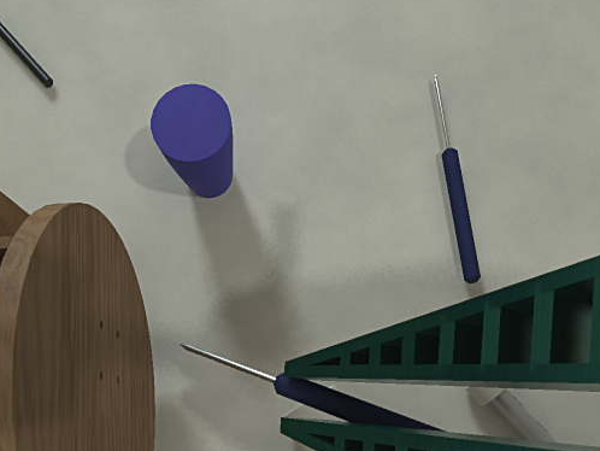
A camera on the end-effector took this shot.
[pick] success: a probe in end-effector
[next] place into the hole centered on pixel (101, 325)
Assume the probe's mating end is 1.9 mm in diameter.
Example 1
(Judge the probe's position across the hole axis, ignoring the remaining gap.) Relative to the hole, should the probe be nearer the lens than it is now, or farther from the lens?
Farther

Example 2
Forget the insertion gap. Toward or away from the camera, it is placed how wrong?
Too much toward the camera

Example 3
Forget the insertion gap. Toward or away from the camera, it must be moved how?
Away from the camera

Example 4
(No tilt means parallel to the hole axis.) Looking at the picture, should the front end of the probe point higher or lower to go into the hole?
lower

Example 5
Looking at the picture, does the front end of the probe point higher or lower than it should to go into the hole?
higher

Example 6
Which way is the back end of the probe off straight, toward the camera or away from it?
Toward the camera, by 22.7°.

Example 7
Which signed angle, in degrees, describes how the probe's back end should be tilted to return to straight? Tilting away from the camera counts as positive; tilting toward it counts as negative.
+22.7°

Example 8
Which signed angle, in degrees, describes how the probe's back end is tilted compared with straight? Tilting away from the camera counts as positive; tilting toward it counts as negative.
-22.7°

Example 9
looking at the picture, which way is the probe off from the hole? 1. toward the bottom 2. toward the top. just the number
1

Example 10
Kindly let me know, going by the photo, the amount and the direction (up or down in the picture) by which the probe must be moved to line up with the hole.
Up, 6.5 mm

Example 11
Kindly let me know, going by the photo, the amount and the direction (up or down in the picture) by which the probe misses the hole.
Down, 6.5 mm
